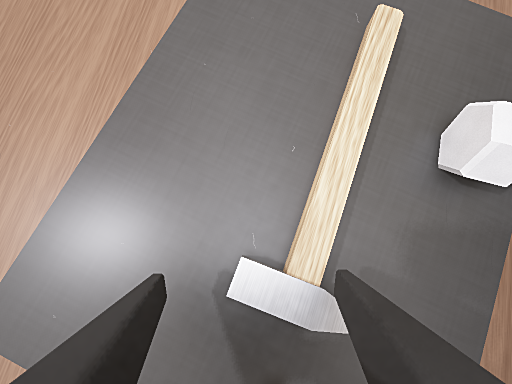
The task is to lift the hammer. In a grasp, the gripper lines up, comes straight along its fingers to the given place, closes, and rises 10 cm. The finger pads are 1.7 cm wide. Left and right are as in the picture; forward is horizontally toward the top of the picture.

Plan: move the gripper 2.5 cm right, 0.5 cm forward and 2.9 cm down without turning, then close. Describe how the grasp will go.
It's held firmly, and lifts cleanly.

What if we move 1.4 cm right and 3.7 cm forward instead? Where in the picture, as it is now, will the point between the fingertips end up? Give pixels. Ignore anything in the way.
[276, 213]

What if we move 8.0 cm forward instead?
[251, 141]

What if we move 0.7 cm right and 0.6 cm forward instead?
[264, 271]

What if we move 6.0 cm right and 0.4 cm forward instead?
[363, 275]
